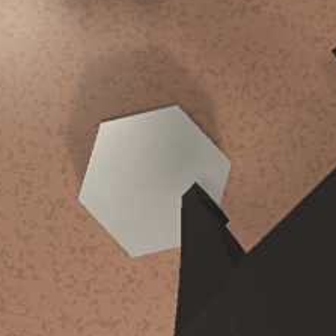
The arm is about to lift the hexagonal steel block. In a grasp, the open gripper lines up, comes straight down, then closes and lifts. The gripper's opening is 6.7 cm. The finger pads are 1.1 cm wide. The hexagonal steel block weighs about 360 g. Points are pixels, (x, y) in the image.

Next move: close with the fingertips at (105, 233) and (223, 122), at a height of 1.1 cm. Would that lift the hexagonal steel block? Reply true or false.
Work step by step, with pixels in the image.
Way in: clear.
The fingers overlap it by 0.6 cm from their tips.
Width at the pads: 5.5 cm
Once gripped, the pads press on it head-on.
Weight: about 360 g
Center of mass: (153, 176), 0.3 cm horizontally from the middle of where it's gripped
The pads can hold that.
Answer: true
